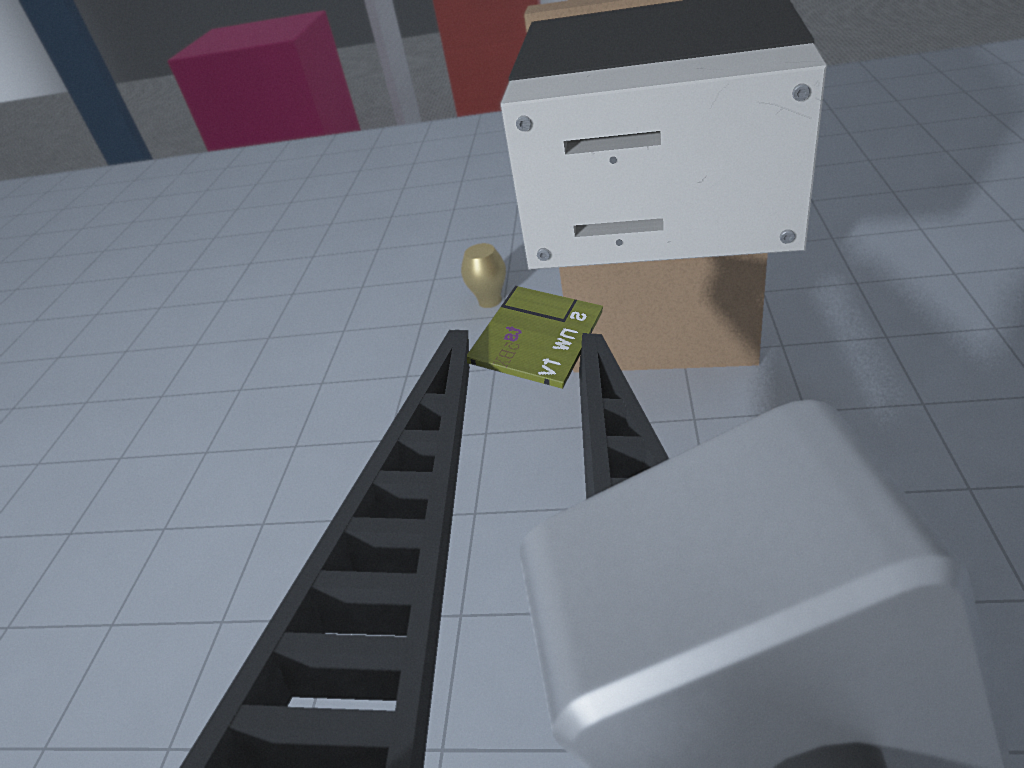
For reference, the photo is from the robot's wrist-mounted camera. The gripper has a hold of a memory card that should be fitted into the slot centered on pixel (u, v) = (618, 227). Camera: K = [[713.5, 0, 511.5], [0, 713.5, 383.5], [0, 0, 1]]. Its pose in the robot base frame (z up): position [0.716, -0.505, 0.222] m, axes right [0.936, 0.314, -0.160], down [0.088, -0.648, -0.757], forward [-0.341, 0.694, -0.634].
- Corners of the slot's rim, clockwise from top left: (573, 225), (663, 218), (663, 230), (574, 237)
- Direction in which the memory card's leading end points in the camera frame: [0.37, -0.62, 0.70]
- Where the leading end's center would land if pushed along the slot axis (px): (568, 233)

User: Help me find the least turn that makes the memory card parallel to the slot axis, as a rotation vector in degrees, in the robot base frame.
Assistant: [2, 0, 14]
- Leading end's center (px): (558, 298)

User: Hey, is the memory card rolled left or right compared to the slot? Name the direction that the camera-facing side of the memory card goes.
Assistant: Right

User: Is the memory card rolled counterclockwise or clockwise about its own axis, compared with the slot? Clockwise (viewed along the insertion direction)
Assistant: Clockwise

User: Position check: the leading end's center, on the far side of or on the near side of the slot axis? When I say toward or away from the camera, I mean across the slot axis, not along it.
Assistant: Far side

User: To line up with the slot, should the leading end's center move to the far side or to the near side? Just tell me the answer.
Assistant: Near side

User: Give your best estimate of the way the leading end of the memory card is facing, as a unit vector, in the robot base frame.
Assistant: [0.05, 1.00, -0.03]

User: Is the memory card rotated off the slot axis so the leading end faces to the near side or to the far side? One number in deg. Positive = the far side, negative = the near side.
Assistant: -1

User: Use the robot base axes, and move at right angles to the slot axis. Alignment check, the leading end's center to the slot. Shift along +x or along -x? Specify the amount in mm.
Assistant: 14.4 mm +x
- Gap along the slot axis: 34.0 mm
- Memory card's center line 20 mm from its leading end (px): (531, 342)
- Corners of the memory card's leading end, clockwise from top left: (515, 285), (603, 305), (602, 312), (515, 291)
